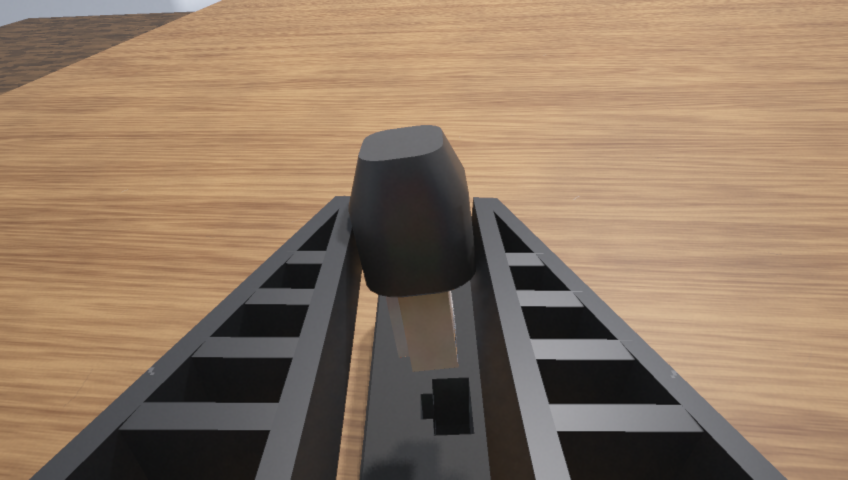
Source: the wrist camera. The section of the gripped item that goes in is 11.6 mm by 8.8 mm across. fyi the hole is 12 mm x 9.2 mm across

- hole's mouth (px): (452, 404)
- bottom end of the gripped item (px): (435, 343)
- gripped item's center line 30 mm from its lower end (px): (404, 159)
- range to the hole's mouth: 9.5 cm
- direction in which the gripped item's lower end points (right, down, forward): [0.14, 0.86, 0.49]
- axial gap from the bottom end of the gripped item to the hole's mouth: 19.5 mm
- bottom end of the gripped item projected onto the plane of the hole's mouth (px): (440, 419)
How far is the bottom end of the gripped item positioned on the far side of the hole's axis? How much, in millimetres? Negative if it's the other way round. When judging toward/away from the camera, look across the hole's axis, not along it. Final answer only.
-2.9
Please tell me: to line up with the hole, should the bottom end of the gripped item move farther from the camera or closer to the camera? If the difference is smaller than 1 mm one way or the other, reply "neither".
farther
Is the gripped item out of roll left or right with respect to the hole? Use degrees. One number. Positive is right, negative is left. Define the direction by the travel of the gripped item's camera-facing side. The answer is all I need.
0
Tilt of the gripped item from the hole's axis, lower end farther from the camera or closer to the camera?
closer
